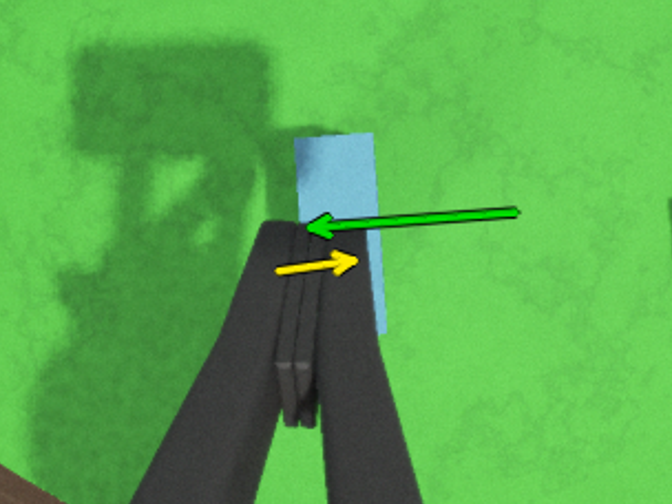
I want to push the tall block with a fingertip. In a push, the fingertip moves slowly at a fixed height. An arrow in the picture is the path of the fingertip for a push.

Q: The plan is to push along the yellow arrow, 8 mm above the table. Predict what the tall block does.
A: It slides, and turns counterclockwise by about 30° (seen from above).
